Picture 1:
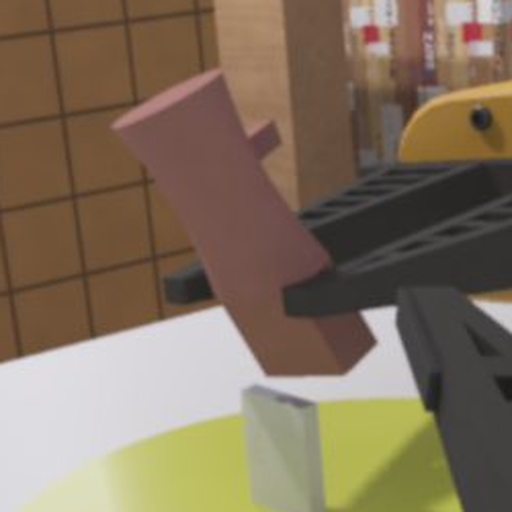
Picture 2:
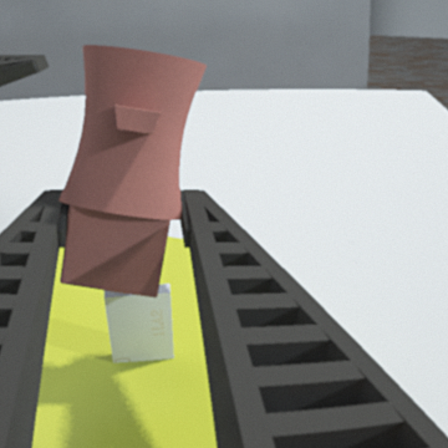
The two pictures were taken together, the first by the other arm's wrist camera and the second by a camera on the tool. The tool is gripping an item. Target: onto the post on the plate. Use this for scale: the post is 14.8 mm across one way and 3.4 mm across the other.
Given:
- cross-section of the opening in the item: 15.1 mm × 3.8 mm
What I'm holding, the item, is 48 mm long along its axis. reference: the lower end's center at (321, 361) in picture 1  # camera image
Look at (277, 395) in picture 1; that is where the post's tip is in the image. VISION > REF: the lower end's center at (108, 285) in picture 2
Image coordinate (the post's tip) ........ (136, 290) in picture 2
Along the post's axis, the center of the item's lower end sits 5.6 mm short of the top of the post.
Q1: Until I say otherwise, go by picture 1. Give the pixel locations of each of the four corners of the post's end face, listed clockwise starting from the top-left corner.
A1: (239, 389), (255, 383), (317, 402), (301, 409)

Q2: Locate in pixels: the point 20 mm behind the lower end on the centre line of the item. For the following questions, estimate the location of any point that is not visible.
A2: (258, 257)

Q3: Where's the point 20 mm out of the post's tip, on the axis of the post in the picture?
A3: (266, 276)

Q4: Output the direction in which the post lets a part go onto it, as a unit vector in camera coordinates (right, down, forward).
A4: [0.11, 0.96, 0.27]

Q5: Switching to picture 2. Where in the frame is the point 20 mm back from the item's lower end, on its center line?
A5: (123, 192)

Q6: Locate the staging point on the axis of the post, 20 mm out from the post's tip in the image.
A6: (129, 212)

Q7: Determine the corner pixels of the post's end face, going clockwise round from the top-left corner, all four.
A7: (104, 288), (169, 283), (170, 292), (103, 297)

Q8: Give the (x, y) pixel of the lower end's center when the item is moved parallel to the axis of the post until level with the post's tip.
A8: (111, 306)

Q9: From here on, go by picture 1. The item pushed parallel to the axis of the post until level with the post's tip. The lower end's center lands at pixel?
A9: (323, 394)

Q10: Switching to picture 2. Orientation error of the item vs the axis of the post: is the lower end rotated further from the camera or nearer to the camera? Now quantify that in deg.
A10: nearer, 20°

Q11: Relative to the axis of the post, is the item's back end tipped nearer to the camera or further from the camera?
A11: further

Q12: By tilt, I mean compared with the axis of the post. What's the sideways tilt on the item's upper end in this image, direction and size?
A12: Right, 15°

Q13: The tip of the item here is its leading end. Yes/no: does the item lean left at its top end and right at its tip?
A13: no

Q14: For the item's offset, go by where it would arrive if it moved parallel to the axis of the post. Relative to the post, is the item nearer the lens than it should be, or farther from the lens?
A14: Nearer

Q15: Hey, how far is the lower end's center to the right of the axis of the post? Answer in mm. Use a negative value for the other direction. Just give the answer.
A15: -5.9

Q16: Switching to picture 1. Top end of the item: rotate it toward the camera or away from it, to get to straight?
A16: Away

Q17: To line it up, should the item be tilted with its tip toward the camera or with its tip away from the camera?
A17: Tilt it 3° with its tip toward the camera.
